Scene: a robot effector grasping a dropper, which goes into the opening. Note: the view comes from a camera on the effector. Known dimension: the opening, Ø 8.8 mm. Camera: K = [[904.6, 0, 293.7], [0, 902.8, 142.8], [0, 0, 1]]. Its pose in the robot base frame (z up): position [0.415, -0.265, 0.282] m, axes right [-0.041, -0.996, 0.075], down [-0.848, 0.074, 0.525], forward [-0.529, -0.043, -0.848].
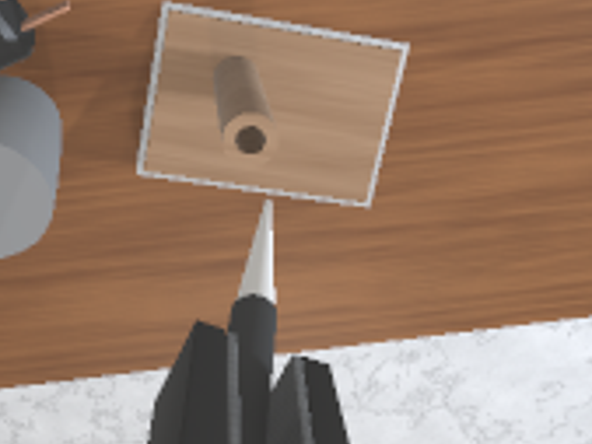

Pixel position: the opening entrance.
(250, 140)
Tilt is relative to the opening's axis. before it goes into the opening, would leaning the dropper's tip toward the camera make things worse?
yes
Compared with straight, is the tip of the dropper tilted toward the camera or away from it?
The tip is tilted 3° toward the camera.
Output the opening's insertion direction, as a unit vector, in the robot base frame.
[-0.21, 0.06, -0.98]
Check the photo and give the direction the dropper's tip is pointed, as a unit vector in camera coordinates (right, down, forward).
[0.03, -0.41, 0.91]
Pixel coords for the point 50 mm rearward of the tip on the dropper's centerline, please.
(252, 323)
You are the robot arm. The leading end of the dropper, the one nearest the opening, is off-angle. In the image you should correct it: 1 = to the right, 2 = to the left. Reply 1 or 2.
2
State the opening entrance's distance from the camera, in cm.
26.3 cm
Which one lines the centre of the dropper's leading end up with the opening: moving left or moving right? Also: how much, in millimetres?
left, 0.7 mm
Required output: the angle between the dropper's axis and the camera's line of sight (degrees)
28 degrees
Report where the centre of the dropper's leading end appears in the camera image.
(268, 202)
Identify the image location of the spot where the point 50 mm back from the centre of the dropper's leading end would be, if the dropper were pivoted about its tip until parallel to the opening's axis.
(292, 303)
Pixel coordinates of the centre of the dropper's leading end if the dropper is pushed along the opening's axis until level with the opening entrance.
(253, 142)
